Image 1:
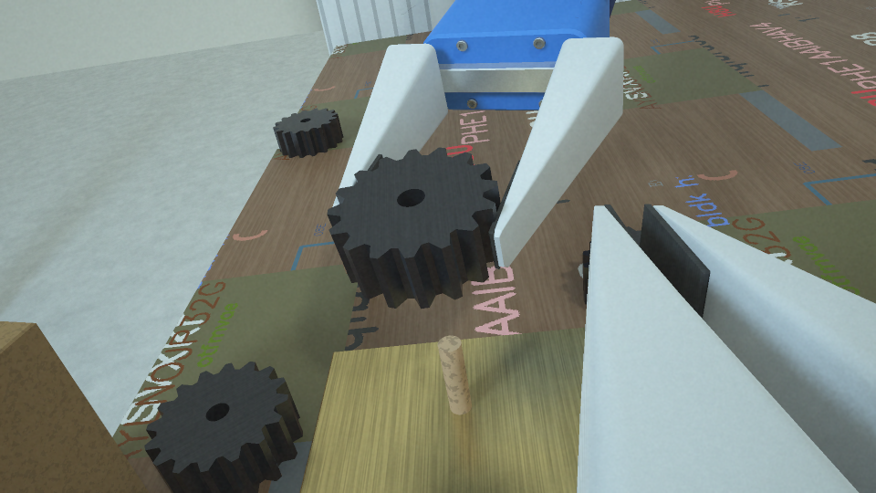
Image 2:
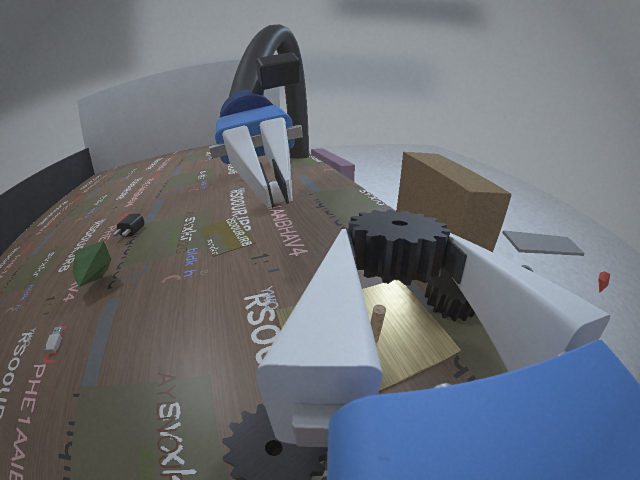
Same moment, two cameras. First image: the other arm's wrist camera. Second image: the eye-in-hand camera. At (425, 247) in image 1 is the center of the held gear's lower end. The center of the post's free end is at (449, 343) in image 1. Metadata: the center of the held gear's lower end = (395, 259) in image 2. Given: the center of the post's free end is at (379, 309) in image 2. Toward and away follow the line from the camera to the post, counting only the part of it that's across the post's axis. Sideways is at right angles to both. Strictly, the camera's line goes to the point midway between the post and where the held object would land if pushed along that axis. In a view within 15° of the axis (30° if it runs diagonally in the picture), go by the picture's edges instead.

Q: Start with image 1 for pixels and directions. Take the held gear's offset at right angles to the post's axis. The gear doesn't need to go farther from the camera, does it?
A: No, it doesn't.

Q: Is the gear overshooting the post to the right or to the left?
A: left

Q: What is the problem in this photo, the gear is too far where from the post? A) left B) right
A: A

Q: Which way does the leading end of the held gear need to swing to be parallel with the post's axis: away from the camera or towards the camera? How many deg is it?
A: towards, 9 degrees

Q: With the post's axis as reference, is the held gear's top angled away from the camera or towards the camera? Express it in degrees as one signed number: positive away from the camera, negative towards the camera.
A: -9

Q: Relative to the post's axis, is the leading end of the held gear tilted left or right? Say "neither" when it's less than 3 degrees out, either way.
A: right
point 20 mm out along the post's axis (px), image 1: (441, 301)
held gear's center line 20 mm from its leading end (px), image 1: (412, 201)
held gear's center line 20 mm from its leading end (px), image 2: (399, 225)
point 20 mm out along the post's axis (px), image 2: (384, 286)
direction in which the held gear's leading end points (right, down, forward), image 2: [0.02, 0.92, 0.39]
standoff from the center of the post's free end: 42 mm
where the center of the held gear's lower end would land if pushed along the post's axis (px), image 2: (384, 310)
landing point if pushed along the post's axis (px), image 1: (442, 339)

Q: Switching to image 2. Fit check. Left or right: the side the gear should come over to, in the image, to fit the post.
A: Left

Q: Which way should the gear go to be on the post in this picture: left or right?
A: left
